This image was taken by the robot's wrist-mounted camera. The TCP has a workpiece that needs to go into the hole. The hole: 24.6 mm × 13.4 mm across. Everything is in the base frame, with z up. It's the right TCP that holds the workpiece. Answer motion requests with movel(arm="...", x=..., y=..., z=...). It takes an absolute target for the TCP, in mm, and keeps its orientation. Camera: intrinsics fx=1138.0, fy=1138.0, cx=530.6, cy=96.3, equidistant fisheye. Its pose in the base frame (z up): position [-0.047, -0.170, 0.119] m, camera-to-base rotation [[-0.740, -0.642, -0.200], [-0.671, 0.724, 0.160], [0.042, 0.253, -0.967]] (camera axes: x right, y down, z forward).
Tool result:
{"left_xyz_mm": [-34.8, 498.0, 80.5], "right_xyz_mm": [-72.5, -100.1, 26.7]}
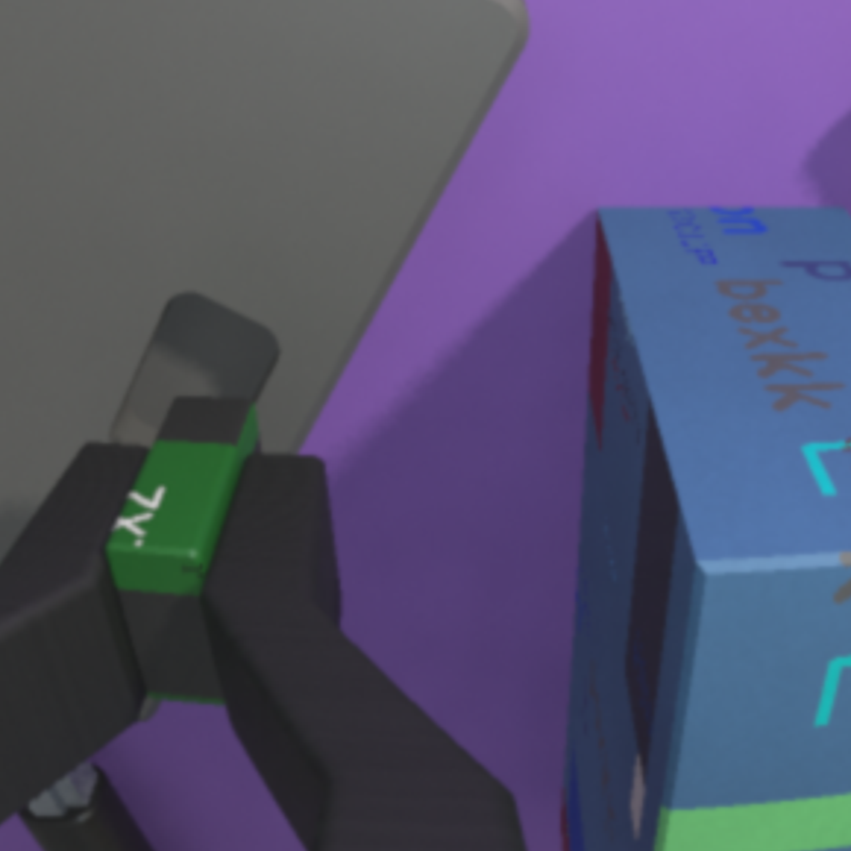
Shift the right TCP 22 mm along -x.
movel(arm="right", x=-94.5, y=-100.1, z=26.7)
